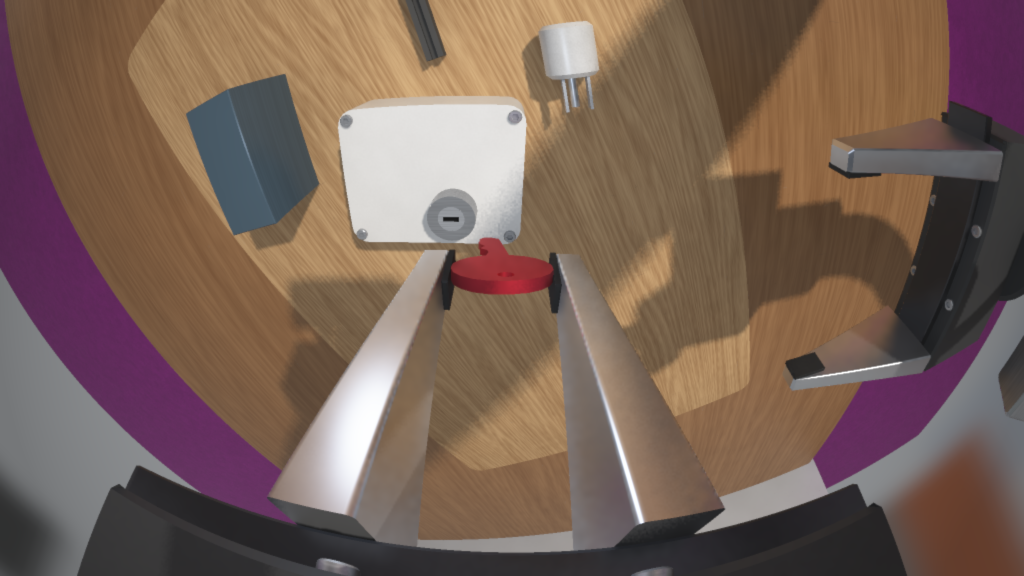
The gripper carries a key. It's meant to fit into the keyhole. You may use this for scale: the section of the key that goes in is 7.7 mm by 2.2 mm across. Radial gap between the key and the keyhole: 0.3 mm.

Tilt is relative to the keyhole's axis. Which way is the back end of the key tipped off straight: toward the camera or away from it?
The back end is tipped toward the camera.
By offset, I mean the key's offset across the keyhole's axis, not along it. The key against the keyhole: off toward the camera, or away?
toward the camera
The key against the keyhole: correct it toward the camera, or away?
away
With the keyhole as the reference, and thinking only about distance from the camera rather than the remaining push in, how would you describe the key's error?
Closer to the camera than the target
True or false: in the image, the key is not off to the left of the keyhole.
True
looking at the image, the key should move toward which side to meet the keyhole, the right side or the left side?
the left side
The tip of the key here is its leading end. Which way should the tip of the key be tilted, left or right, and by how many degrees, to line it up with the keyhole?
Right, 3 degrees
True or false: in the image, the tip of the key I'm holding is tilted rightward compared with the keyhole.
False
